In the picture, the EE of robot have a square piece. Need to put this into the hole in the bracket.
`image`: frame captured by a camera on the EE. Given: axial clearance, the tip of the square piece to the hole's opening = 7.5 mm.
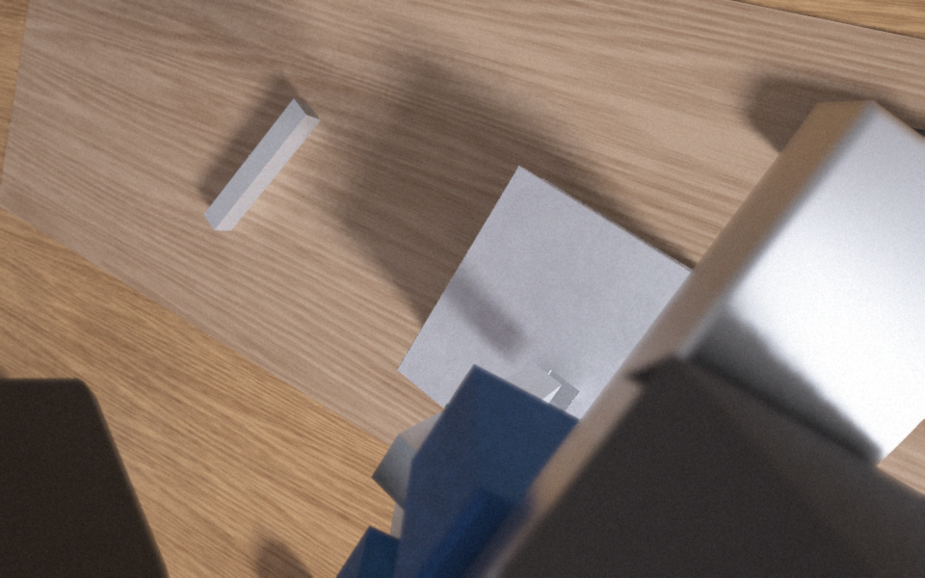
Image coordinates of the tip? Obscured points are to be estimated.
(538, 387)
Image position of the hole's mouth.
(555, 393)
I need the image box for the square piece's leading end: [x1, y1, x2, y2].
[516, 363, 561, 410]
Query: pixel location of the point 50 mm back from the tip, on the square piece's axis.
(468, 433)
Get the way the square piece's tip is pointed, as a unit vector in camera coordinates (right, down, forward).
[0.43, -0.02, 0.90]
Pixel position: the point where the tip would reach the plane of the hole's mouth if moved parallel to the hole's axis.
(544, 381)
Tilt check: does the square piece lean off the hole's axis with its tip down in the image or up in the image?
down
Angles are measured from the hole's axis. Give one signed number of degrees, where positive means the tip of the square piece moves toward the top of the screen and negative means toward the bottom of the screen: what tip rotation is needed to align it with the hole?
3
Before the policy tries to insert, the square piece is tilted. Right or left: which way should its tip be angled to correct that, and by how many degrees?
Left, 3 degrees
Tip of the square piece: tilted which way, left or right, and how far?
3° to the right
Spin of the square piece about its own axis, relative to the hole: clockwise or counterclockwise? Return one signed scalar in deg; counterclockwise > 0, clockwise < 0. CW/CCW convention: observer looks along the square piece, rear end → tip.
0
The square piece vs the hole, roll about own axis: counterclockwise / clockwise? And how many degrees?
0°
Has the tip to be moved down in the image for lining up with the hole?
yes
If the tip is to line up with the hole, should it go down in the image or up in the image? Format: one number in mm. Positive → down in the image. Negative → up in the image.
3.6
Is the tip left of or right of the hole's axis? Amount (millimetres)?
left, 3.4 mm
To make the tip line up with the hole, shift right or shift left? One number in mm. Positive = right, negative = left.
3.4
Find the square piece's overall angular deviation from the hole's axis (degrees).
4°
